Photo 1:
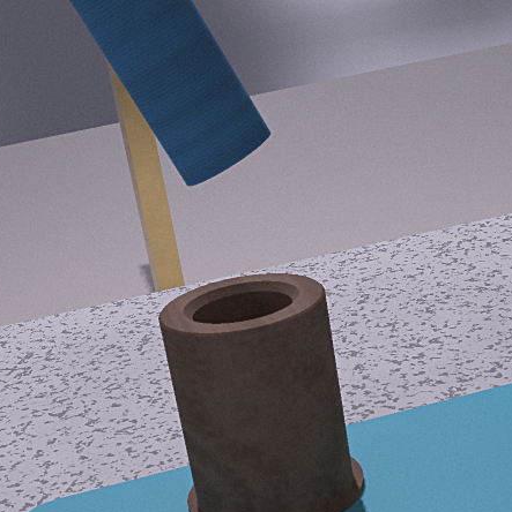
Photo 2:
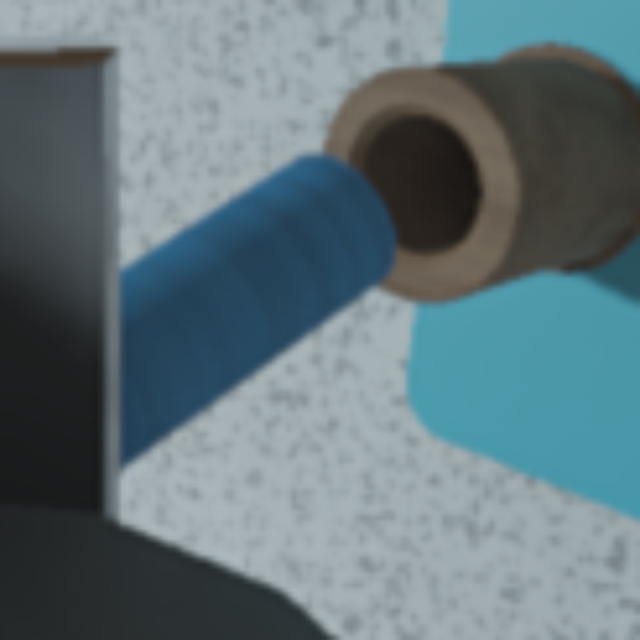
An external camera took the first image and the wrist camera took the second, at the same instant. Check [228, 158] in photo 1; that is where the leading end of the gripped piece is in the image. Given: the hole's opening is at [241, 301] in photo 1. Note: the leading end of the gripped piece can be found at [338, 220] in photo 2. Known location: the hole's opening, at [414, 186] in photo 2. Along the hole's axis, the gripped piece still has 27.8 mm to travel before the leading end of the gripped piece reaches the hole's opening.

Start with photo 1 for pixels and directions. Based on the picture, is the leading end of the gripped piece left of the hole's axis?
no
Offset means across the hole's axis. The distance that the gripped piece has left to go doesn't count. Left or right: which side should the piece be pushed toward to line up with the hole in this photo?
left
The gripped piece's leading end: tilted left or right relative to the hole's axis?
right
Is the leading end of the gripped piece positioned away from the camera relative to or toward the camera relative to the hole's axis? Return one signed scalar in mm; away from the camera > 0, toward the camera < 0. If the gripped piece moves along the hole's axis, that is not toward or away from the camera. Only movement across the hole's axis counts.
-7.4
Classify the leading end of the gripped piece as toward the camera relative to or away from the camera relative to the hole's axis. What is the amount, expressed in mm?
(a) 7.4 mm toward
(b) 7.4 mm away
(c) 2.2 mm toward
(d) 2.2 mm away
a
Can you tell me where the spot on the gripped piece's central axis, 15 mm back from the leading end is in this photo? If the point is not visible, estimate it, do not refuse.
[180, 80]
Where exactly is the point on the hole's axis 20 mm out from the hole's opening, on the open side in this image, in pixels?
[221, 195]
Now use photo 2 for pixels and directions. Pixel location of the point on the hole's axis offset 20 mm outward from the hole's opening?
[323, 205]
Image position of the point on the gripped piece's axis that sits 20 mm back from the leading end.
[209, 307]
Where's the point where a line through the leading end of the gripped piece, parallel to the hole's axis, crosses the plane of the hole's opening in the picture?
[466, 192]
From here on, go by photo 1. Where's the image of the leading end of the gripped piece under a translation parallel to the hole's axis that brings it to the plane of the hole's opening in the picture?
[256, 312]
